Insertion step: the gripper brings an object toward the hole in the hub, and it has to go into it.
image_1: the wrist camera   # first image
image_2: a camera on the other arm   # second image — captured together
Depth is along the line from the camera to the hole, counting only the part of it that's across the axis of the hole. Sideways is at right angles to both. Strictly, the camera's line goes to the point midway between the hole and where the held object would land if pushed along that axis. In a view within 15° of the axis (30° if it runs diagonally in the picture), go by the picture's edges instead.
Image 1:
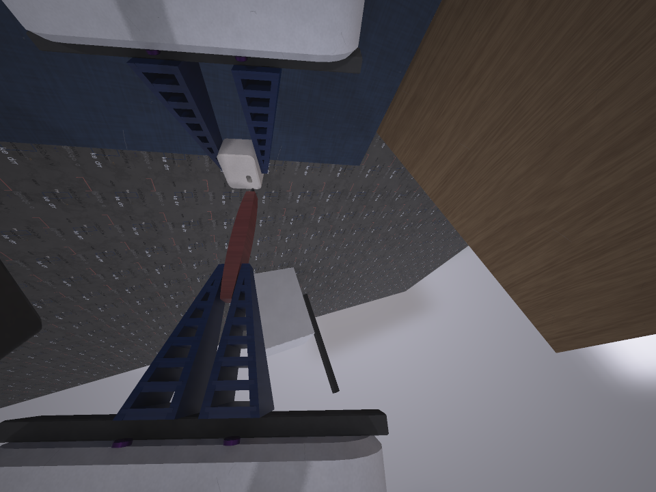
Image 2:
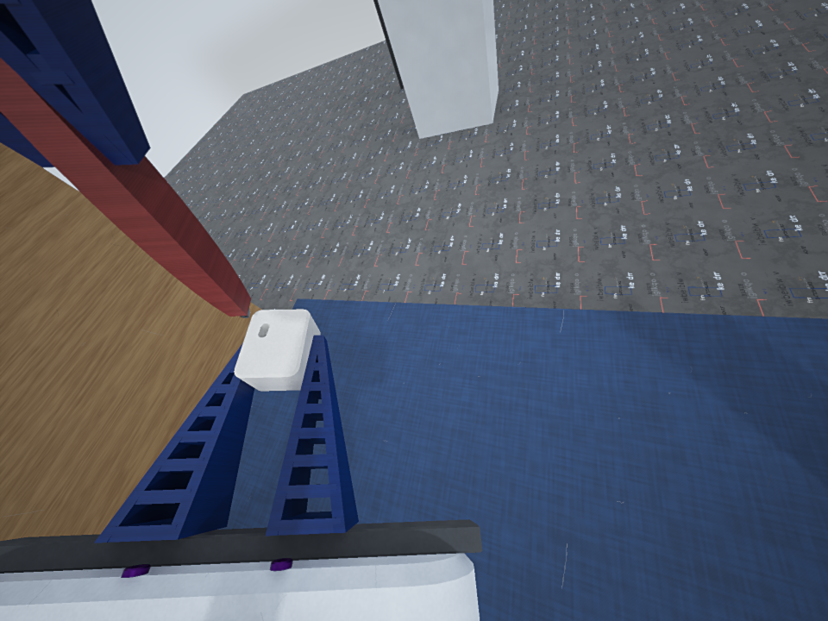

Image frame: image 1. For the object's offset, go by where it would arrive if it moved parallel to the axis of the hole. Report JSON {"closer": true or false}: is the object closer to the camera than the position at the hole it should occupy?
{"closer": false}

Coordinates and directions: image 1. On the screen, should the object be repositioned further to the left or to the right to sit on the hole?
It should be repositioned further to the left.

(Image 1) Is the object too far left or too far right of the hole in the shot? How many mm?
Right, 3.9 mm
